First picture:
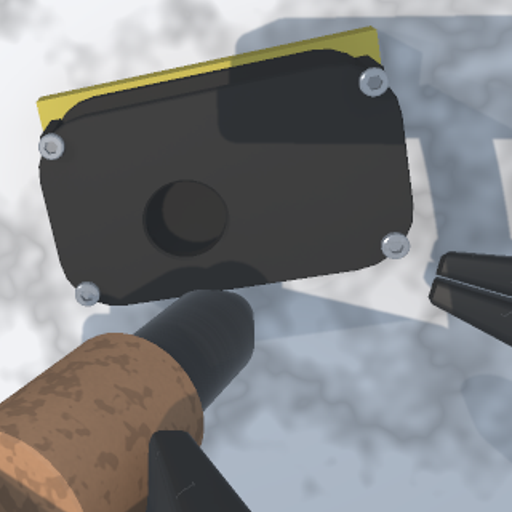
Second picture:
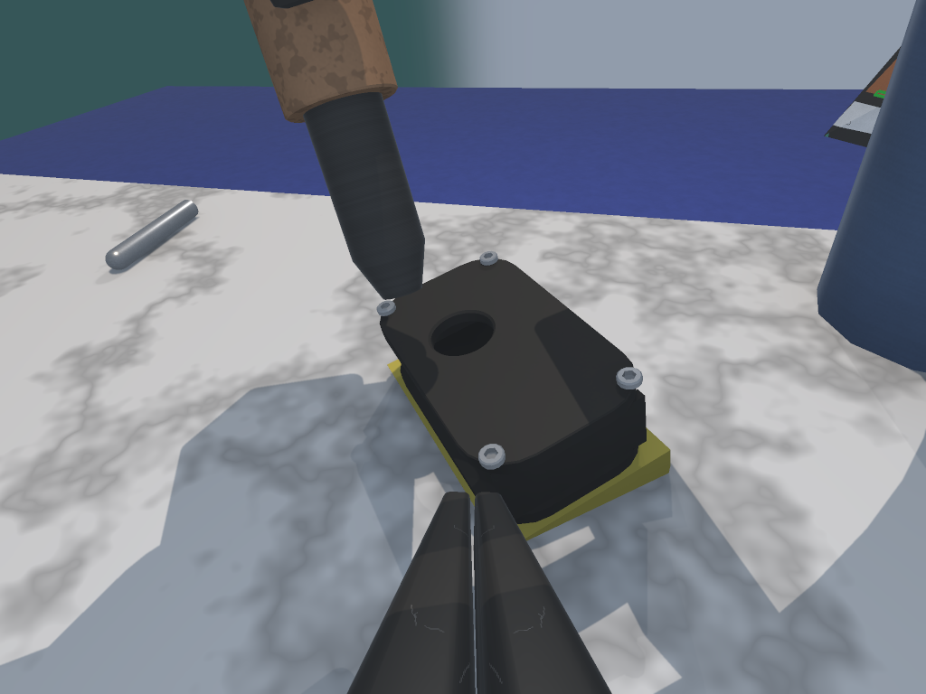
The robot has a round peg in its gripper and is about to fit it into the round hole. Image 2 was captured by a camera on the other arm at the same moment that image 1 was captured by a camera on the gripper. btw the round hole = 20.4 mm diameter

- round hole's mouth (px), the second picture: (461, 332)
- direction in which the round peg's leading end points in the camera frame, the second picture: [0.27, 0.92, 0.28]
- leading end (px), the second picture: (402, 292)
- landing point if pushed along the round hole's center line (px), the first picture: (225, 267)
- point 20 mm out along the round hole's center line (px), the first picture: (185, 249)
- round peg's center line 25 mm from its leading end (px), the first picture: (184, 356)
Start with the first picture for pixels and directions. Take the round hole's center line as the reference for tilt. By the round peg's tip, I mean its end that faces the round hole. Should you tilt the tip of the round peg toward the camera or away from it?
toward
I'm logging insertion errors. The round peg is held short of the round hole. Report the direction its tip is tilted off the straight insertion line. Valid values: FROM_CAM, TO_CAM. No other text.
FROM_CAM
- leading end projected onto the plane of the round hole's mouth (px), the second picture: (430, 365)
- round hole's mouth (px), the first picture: (185, 220)
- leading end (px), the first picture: (230, 314)
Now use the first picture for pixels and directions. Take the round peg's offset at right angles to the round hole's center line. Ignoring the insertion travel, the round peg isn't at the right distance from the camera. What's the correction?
Bring it closer to the camera.
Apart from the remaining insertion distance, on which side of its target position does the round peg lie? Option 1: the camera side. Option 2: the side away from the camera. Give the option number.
2
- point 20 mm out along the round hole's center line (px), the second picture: (445, 280)
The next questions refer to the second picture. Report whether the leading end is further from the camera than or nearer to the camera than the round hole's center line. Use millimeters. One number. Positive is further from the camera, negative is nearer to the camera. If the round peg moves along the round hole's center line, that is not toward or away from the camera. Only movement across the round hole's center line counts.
-10.4
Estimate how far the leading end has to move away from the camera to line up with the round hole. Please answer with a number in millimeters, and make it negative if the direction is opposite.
10.4
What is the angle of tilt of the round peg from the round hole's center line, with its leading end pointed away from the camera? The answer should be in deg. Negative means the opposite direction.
-24.1
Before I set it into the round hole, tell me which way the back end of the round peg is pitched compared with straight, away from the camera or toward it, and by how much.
Away from the camera by 24.1°
